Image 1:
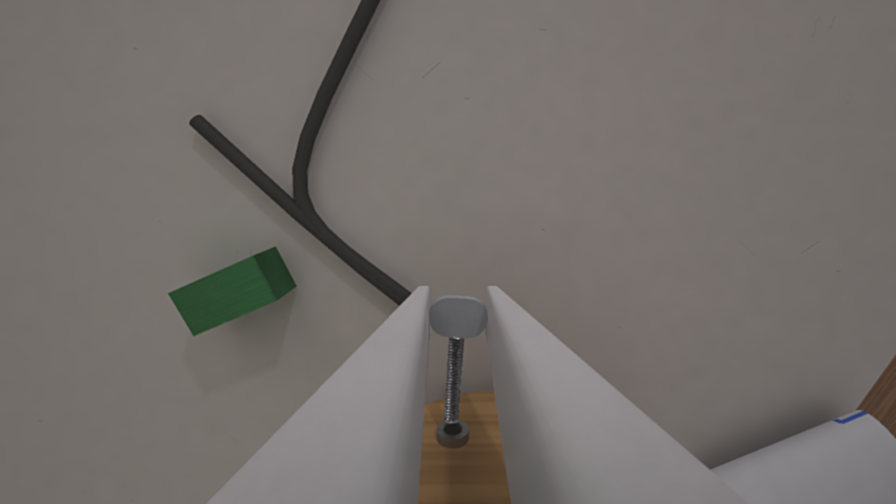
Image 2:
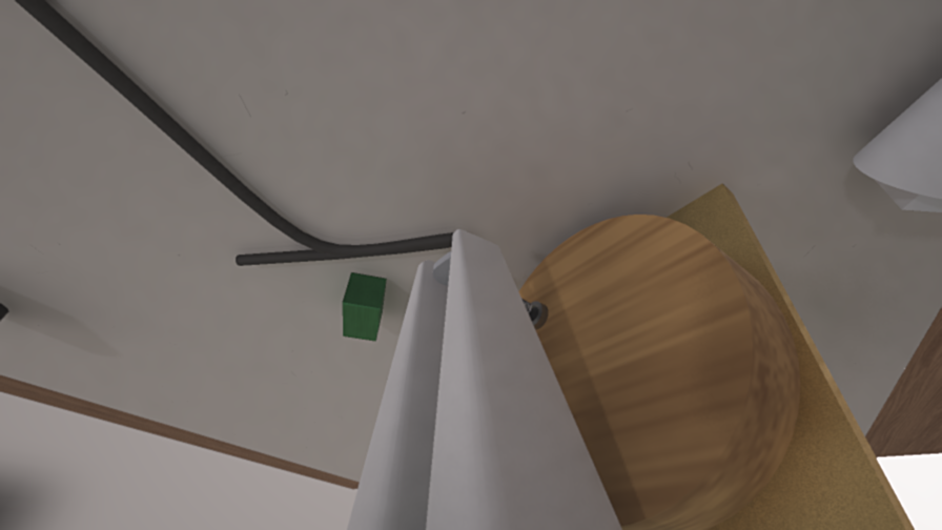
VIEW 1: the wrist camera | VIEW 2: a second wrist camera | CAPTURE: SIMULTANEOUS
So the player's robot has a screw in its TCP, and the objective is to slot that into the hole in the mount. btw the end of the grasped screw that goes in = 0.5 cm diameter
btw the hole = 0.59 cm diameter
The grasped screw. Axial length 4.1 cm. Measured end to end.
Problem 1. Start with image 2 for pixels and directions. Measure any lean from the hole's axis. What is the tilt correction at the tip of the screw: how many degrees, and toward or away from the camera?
2° toward the camera
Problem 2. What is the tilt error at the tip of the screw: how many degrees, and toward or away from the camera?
2° away from the camera
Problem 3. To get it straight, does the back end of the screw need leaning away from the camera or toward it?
Away from the camera
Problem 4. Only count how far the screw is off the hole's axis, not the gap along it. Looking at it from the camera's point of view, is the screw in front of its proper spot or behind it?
behind
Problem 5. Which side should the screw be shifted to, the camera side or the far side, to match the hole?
The camera side, 1.5 mm.
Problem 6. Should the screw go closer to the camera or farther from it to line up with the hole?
Closer
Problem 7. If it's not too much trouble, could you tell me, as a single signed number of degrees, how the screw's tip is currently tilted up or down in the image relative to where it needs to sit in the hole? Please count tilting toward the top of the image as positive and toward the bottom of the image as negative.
-3°
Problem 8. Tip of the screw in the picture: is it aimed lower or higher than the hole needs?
lower
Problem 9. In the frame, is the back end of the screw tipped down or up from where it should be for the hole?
up
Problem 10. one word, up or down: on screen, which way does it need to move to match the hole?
down
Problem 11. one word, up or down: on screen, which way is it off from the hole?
up
